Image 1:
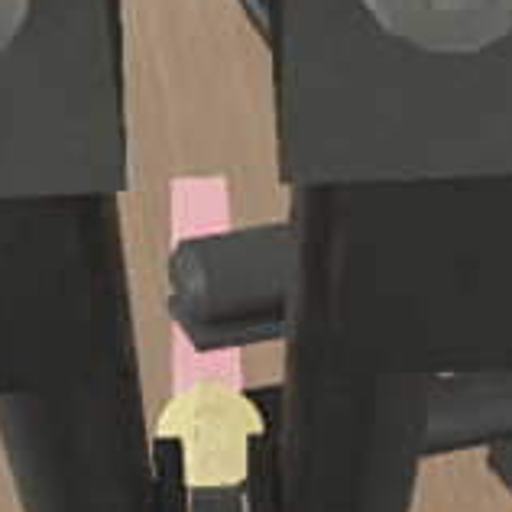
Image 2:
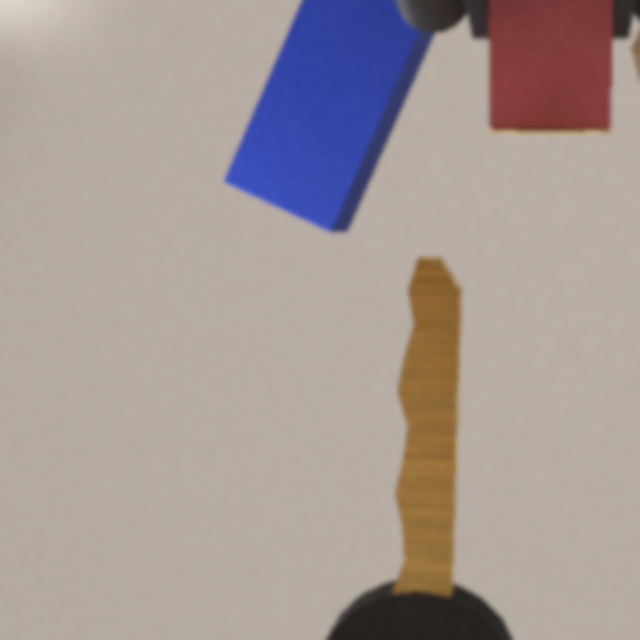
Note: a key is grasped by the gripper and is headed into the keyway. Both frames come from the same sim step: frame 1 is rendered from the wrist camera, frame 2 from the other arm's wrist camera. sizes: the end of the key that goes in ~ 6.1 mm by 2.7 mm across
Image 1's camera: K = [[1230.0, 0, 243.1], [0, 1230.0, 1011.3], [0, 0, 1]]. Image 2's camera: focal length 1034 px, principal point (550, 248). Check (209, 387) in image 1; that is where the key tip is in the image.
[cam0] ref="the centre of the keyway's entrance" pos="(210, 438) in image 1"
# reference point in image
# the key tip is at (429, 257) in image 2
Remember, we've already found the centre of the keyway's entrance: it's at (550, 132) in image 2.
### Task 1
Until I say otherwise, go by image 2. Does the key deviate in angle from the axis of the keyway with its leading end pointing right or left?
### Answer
right
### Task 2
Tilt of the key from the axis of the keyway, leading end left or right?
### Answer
right
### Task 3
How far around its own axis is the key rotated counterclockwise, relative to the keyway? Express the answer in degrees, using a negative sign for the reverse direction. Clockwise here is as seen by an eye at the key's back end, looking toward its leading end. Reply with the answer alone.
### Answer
0
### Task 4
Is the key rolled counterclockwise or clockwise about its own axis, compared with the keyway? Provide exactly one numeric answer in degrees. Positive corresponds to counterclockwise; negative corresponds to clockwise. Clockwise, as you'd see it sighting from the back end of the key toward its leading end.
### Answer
0
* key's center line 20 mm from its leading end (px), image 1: (215, 487)
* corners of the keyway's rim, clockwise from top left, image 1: (195, 411), (222, 410), (225, 465), (198, 466)
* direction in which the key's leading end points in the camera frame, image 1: [-0.04, -0.77, 0.64]
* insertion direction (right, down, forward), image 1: [-0.04, -0.79, 0.61]
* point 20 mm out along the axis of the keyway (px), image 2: (550, 347)
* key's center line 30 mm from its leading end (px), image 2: (420, 571)
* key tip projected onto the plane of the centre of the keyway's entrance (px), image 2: (428, 132)
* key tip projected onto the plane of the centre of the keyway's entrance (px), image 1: (206, 335)
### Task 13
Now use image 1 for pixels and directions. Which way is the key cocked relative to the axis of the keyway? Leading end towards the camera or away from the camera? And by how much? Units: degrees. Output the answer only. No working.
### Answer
away, 2°
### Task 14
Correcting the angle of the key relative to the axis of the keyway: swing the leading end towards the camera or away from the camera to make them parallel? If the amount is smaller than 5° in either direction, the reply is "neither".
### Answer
neither
